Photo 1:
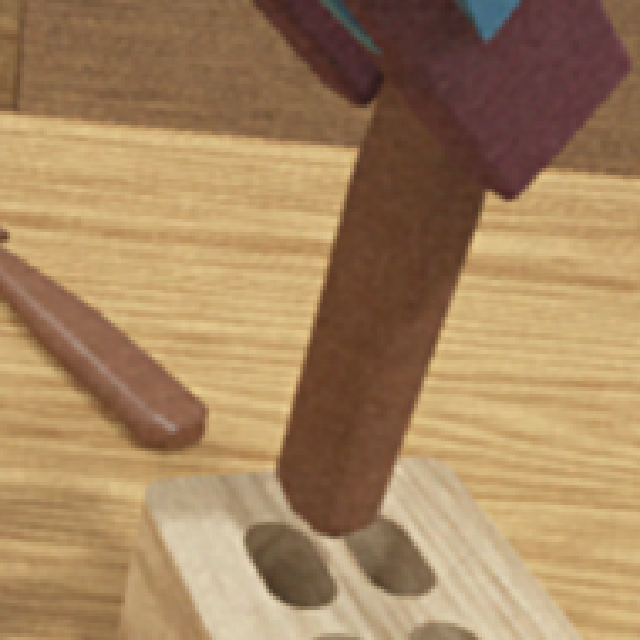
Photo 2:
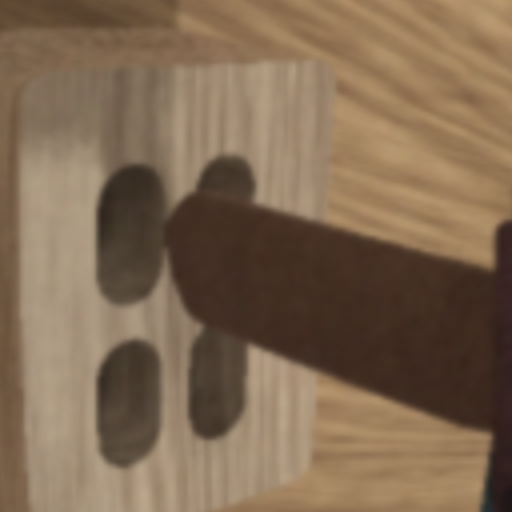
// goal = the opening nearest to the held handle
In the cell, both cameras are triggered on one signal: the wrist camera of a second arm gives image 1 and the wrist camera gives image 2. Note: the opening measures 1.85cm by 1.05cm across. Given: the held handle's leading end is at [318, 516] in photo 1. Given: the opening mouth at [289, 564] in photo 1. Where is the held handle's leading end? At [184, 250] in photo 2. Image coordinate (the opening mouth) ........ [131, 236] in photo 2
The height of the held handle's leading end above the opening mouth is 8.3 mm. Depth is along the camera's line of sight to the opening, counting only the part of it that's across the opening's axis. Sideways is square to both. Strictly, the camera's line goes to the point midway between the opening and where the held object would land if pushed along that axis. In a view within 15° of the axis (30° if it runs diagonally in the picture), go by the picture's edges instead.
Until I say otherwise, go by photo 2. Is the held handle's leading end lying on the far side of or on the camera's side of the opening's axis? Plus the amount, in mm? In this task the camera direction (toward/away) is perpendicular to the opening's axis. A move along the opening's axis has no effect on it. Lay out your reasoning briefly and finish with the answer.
Photo 2: leading end at [184, 250], opening at [131, 236]
Photo 1: leading end at [318, 516], opening at [289, 564]
Let g be the gap along the axis, d the offset away from photo 2's camera, and s the offset downward in photo 2
s ≈ -1.1 mm
In photo 2 it looks 6.6 mm out along the axis: 0.62 g + 0.79 d + 0.01 s = 6.6
In photo 1 it looks 1.7 mm across the axis (right is positive): 0.99 d + 0.1 s = 1.7
Solving: g = 8.3 mm, d = 1.8 mm
Answer: Far side, 1.8 mm
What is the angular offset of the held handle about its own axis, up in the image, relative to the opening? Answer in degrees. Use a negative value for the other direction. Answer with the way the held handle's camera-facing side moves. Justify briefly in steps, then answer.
Across its leading end, its midline runs from [177, 211] to [192, 287]
Matched to the opening, that would run from [184, 209] to [184, 290]
So it's rolled about 13° down in the image
Answer: -13
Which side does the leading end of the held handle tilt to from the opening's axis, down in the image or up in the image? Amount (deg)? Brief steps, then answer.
Leading end at [184, 250]
30 mm back along its center line: [364, 313]
If it were straight, that would be at [363, 326]
The difference has a component of 12.3 px up in the image
At about 9.72 px/mm, that's 12.3 / 9.72 = 1.3 mm
Its rear end leans asin(1.3 / 30) = 2° that way, so its leading end points down in the image
Answer: Down, 2 deg
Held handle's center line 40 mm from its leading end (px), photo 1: [404, 227]
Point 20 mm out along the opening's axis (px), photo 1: [327, 447]
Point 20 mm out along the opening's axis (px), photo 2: [232, 282]
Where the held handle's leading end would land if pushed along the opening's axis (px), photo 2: [145, 232]
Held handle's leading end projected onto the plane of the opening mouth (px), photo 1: [303, 562]
